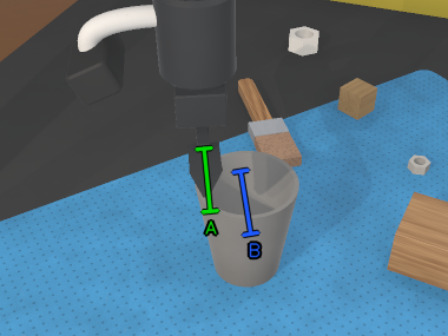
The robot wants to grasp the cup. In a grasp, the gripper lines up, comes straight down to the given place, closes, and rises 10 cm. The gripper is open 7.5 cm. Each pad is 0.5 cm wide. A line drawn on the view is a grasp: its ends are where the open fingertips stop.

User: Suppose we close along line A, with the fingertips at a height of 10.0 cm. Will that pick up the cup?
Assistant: No
